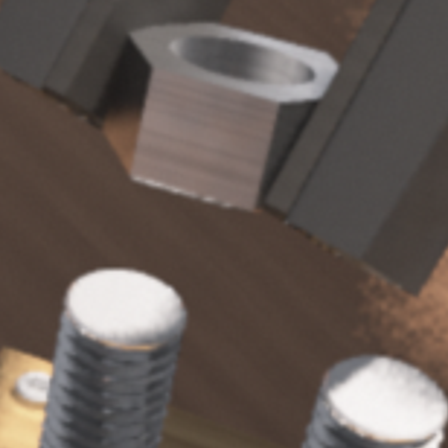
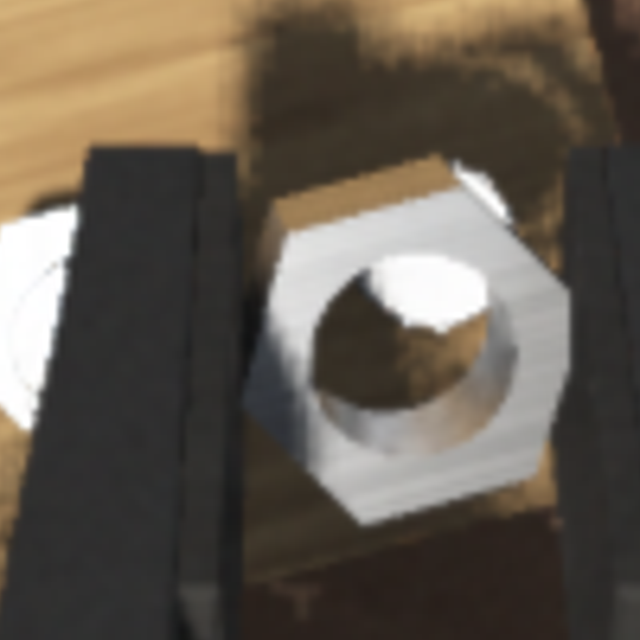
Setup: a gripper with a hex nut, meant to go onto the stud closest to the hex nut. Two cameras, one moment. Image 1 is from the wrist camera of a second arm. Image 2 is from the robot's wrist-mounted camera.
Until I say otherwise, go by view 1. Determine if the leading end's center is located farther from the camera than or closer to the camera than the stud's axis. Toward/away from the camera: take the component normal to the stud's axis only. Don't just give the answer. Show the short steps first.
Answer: Leading end at (217, 167), stud at (126, 305)
Gap along the axis ≈ 13.0 mm
Pushed straight on, it lands at (186, 303)
Its miss has a component of 14.0 px farther from the camera
Scale that way ≈ 7.51 px/mm
Offset = 14.0 / 7.51 = 1.9 mm
So: Farther

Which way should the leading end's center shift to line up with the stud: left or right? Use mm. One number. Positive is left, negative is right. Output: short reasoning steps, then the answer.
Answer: Leading end at (217, 167), stud at (126, 305)
Gap along the axis ≈ 13.0 mm
Pushed straight on, it lands at (186, 303)
Its miss has a component of 58.5 px right
Scale that way ≈ 12.73 px/mm
Offset = 58.5 / 12.73 = 4.6 mm
So: 4.6

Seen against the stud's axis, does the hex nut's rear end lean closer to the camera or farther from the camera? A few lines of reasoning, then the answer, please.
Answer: Leading end at (217, 167)
10 mm back along its center line: (247, 40)
If it were straight, that would be at (244, 52)
The difference has a component of 15.4 px farther from the camera
At about 6.59 px/mm, that's 15.4 / 6.59 = 2.3 mm
Its rear end leans asin(2.3 / 10) = 13° that way, so its leading end points closer to the camera
So: Farther

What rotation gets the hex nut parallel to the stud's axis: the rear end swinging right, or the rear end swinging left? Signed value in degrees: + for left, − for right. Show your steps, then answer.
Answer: Leading end at (217, 167)
10 mm back along its center line: (247, 40)
If it were straight, that would be at (244, 52)
The difference has a component of 1.4 px right
At about 13.88 px/mm, that's 1.4 / 13.88 = 0.1 mm
Its rear end leans asin(0.1 / 10) = 1° that way, so its leading end points left
So: 1
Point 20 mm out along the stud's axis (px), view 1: (171, 87)
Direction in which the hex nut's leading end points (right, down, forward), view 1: [-0.17, 0.90, 0.39]
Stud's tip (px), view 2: (435, 245)
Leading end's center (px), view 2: (390, 316)
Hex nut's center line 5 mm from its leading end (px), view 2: (403, 340)
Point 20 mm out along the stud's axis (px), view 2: (459, 249)
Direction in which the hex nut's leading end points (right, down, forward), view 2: [-0.10, -0.25, 0.96]
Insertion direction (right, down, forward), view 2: [-0.01, -0.04, 1.00]
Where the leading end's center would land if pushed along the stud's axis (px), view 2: (380, 308)
